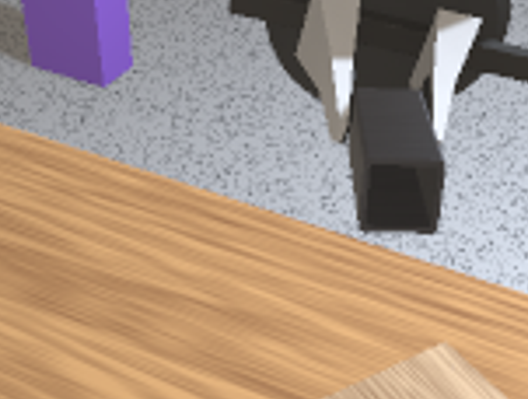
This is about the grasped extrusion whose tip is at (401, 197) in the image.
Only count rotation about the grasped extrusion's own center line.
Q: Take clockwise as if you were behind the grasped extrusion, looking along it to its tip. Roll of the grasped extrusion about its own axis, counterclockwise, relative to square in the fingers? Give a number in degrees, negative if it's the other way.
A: -11
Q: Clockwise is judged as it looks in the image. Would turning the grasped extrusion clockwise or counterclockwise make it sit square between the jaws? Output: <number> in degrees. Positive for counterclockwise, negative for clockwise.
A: -11
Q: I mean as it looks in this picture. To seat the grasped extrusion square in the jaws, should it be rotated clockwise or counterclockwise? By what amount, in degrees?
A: 11 degrees clockwise
